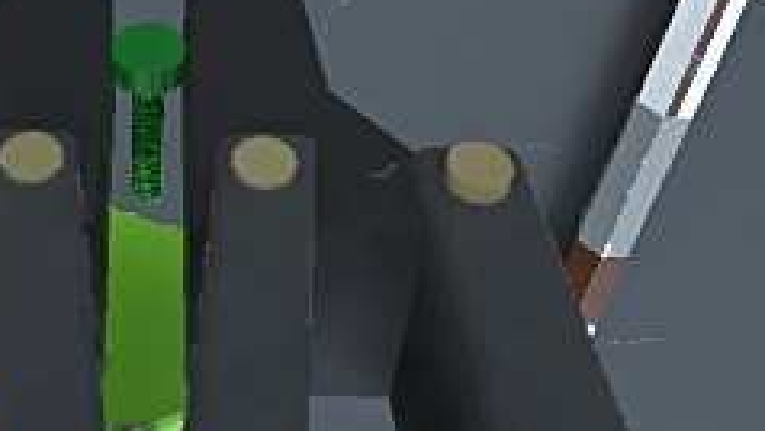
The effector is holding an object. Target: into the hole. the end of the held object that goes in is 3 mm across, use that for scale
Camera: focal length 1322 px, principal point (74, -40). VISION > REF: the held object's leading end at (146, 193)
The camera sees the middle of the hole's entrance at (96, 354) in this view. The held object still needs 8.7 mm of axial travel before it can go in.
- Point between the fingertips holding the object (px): (149, 30)
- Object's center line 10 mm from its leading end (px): (147, 123)
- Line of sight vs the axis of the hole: 34.0 degrees
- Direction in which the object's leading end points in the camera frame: [0.03, 0.77, 0.63]
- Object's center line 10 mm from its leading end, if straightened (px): (161, 125)
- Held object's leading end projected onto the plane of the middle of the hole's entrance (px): (134, 247)
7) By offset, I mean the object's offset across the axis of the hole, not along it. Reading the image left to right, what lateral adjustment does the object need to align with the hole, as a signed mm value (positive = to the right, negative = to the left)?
-1.5 mm
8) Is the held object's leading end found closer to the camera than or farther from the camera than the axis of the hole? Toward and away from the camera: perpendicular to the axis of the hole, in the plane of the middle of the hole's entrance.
Farther
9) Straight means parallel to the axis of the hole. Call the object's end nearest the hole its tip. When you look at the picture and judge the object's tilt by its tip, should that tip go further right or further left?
The tip should go further left.
